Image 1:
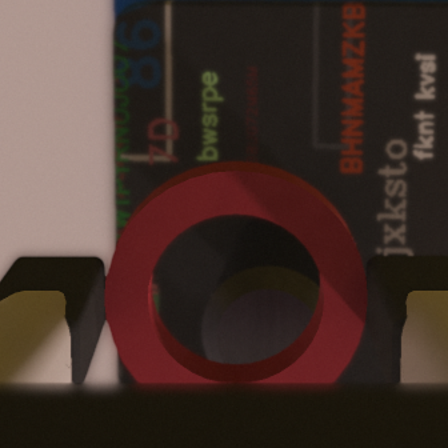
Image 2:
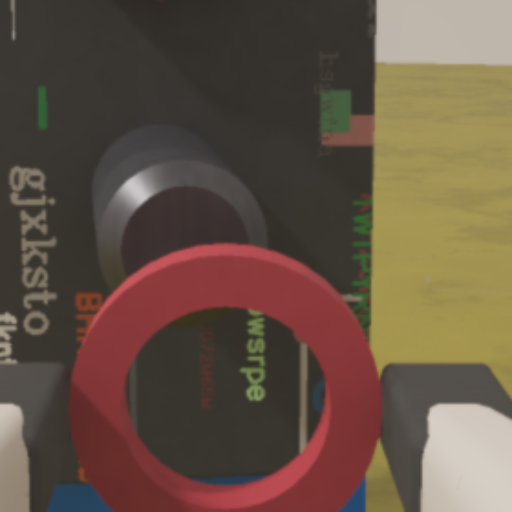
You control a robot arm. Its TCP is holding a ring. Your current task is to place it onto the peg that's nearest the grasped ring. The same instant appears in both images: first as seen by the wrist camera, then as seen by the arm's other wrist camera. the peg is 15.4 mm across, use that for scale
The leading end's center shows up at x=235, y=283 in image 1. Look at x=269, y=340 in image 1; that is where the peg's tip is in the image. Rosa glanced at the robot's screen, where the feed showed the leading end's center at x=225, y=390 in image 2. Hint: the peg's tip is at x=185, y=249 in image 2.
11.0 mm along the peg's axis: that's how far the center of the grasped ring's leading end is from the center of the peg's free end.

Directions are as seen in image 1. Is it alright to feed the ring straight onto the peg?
Not yet. Tilt the ring's tail end 7 deg left, pivoting on its leading end. Move the ring 5.0 mm right and 8.5 mm away from the camera. Then guide it straight on.
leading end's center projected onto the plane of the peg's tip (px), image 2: x=211, y=352
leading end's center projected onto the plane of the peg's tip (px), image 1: x=247, y=253
